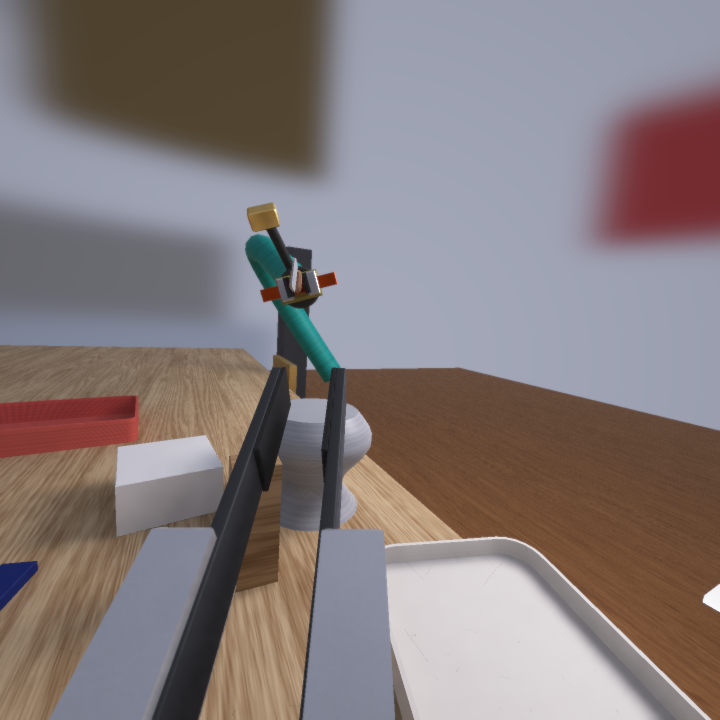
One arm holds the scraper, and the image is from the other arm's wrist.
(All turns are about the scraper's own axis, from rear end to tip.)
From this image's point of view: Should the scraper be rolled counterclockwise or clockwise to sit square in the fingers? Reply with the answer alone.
counterclockwise
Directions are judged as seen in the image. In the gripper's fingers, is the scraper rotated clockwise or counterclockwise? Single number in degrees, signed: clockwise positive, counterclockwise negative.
22
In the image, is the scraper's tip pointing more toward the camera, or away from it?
toward
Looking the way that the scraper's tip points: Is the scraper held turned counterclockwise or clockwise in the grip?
counterclockwise
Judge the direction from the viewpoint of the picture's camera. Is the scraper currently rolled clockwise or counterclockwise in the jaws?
clockwise
